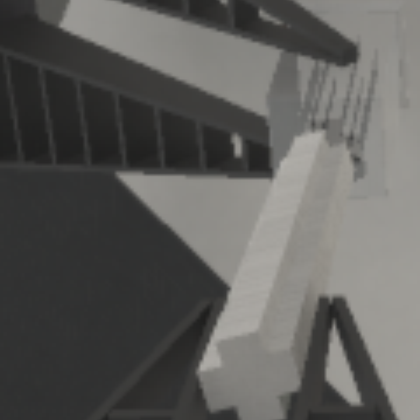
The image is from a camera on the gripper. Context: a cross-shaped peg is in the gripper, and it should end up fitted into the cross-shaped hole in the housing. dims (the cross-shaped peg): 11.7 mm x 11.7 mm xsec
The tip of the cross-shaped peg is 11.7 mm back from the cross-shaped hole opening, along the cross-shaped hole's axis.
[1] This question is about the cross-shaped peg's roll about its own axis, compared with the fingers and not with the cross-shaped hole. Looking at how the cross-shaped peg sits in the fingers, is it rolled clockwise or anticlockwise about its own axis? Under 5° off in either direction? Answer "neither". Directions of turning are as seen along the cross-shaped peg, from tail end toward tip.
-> Anticlockwise
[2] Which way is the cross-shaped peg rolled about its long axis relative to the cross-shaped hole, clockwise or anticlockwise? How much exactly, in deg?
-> 13° anticlockwise
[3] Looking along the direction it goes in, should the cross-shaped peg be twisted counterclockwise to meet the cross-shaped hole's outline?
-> No.
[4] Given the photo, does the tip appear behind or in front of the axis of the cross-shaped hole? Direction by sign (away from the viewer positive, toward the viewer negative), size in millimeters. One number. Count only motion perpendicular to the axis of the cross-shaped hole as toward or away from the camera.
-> -2.8
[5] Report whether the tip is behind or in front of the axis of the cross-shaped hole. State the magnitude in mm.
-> 2.8 mm in front
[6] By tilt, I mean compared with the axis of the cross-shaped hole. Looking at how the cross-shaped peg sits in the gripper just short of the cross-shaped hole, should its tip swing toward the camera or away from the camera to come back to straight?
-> Its tip should swing 10° toward the camera.
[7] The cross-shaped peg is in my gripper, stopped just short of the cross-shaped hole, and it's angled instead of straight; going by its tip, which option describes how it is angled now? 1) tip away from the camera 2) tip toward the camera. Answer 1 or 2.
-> 1
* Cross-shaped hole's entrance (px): (327, 149)
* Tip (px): (318, 164)
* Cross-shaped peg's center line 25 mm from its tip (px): (304, 210)
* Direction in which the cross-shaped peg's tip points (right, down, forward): [0.01, -0.20, 0.98]
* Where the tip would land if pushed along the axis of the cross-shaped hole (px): (325, 134)
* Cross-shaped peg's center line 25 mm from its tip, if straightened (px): (301, 236)
